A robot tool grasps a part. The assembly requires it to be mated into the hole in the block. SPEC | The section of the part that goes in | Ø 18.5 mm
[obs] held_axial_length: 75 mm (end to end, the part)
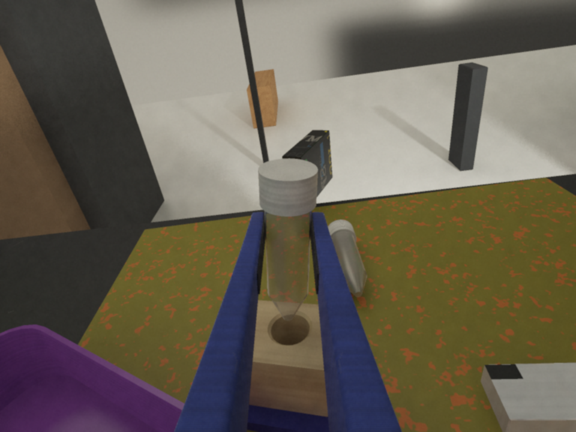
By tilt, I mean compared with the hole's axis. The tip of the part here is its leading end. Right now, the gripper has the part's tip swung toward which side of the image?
Left
